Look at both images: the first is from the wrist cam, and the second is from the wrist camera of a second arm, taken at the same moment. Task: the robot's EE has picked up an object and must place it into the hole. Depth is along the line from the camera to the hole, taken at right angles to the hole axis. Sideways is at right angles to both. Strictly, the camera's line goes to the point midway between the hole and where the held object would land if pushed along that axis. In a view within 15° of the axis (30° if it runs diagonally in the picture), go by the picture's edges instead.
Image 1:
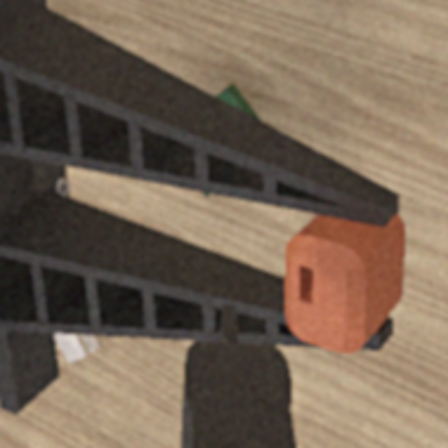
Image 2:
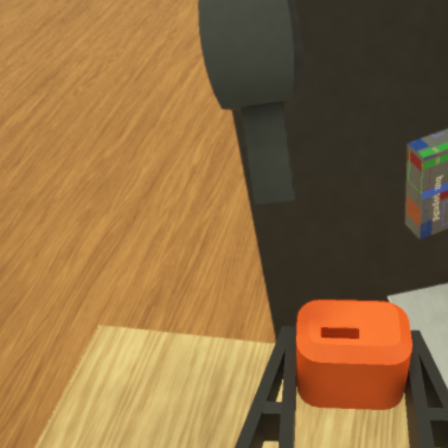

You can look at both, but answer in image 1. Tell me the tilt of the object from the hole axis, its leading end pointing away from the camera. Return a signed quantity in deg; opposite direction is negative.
27

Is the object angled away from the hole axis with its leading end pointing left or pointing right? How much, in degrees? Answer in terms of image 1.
21 degrees left

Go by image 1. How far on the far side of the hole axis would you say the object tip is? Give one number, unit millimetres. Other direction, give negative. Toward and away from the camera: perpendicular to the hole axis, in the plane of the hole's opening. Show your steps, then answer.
Image 1: leading end at (227, 323), hole at (305, 285)
Image 2: leading end at (275, 201), hole at (340, 332)
Let g be the gap along the axis, d the offset away from image 1's camera, and s the offset to the right in image 1
s ≈ -4.3 mm
In image 1 it looks 11.7 mm out along the axis: 0.68 g + 0.73 d + 0.01 s = 11.7
In image 2 it looks 19.7 mm out along the axis: 0.61 g - 0.42 d + 0.67 s = 19.7
Solving: g = 29.3 mm, d = -11.2 mm
So: -11.2

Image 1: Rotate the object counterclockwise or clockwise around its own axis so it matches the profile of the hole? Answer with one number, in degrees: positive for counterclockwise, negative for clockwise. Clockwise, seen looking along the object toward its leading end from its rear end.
3
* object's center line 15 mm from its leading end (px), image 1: (231, 376)
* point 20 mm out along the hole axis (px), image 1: (244, 347)
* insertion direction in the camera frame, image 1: [0.58, -0.46, 0.67]
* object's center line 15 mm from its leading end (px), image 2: (263, 109)
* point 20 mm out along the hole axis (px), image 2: (344, 258)
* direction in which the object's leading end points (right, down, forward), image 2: [0.13, 0.99, 0.10]
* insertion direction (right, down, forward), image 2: [0.02, 0.77, 0.64]
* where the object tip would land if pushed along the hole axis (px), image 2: (279, 317)
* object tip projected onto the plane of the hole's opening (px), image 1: (322, 230)

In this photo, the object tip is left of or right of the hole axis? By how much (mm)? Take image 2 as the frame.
11.5 mm left

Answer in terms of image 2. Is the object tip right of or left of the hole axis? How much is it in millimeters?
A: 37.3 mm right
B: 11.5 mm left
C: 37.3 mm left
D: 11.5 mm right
B
